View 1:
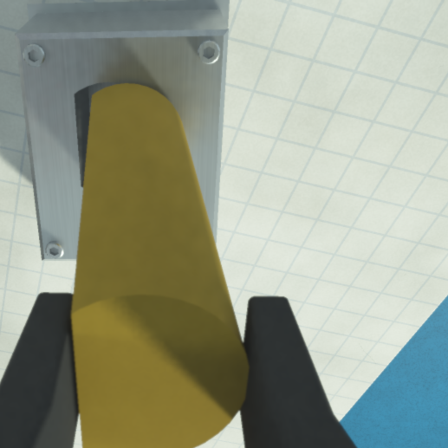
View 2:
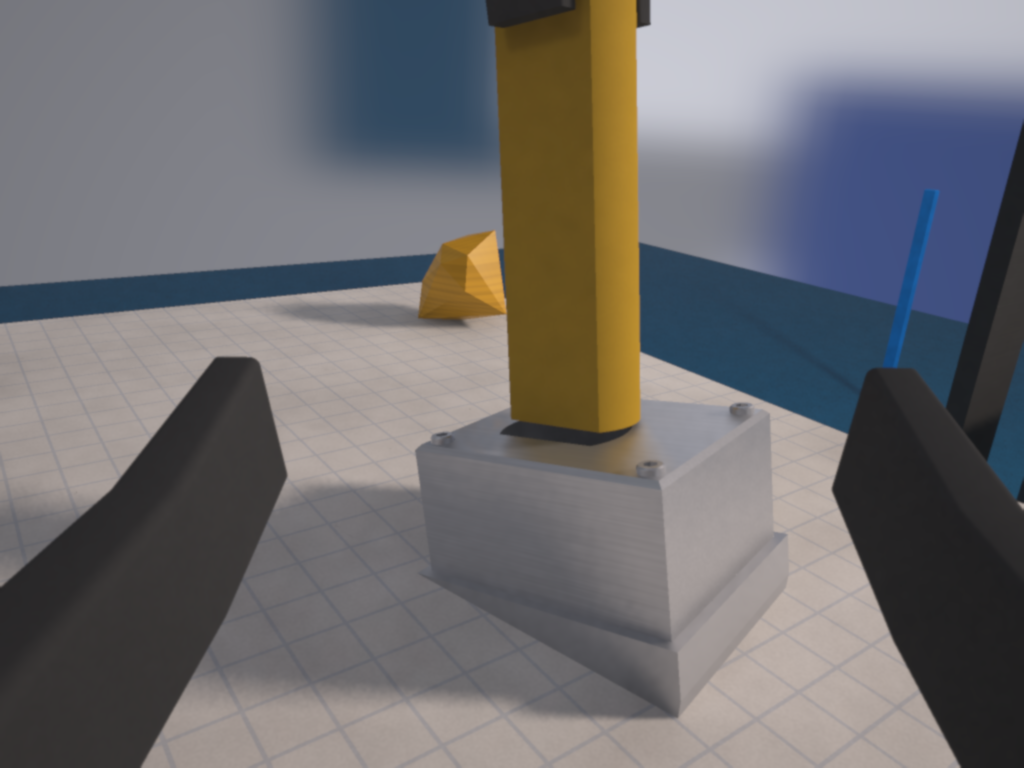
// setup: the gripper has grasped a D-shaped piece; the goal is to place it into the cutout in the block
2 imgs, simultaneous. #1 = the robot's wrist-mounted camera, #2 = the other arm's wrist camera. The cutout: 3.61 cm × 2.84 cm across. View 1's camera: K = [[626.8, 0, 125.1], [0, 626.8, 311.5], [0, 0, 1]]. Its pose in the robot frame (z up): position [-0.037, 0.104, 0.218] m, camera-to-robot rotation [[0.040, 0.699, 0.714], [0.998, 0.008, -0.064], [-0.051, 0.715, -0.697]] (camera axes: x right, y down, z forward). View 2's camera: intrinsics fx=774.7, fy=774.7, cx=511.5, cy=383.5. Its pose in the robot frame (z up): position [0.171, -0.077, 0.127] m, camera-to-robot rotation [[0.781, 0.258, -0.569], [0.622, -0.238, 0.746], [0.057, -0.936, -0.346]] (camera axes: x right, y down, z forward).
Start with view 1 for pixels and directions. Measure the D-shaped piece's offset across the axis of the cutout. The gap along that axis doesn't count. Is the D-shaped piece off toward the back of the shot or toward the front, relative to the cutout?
Toward the front
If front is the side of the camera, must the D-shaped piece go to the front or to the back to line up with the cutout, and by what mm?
To the back, 1.4 mm.
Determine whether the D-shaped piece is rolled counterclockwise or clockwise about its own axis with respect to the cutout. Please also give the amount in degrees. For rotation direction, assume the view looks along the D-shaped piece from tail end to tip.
clockwise, 1 degree
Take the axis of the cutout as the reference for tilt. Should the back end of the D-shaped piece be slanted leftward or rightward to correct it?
It should be slanted leftward.
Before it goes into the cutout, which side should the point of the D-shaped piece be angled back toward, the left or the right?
It should be angled back toward the right.
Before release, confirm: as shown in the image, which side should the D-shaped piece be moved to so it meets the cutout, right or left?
Left
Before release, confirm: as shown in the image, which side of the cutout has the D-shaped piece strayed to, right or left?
Right
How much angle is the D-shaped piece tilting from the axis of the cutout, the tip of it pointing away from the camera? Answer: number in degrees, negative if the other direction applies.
0
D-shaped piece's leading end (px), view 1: (127, 142)
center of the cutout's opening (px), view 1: (110, 141)
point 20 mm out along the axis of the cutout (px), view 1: (105, 165)
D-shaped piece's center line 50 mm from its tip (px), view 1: (130, 215)
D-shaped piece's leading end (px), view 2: (574, 418)
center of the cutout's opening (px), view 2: (565, 428)
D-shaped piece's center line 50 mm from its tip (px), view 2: (570, 233)
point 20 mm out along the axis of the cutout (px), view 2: (558, 356)
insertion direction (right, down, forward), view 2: [0.10, 0.97, 0.22]
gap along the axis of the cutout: 1.5 mm
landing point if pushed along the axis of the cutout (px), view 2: (575, 423)
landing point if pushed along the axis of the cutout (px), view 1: (127, 140)
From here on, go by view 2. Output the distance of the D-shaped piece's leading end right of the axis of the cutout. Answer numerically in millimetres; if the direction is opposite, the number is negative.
2.9
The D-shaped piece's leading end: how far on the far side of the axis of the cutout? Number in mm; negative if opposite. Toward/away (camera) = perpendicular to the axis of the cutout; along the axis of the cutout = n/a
4.4
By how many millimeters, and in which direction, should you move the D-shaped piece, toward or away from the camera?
4.4 mm toward the camera
